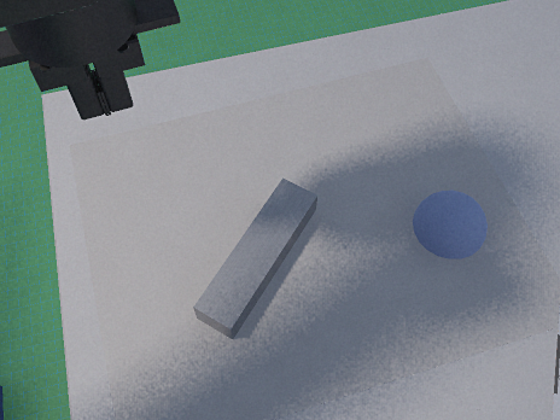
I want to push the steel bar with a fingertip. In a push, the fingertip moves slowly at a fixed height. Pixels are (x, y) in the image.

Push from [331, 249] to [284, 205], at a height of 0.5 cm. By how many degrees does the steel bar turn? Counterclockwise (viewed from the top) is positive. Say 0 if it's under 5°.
28
